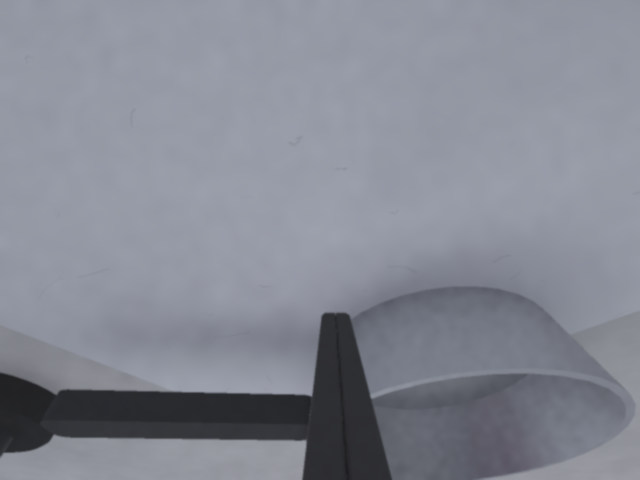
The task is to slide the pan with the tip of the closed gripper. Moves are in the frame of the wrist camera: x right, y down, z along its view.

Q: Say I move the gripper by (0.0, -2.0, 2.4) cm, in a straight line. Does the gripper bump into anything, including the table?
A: No

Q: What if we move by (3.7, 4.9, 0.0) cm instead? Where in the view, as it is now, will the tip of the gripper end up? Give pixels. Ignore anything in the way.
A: (448, 475)

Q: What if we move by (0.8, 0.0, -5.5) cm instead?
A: (402, 412)

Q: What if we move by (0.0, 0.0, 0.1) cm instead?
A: (334, 320)
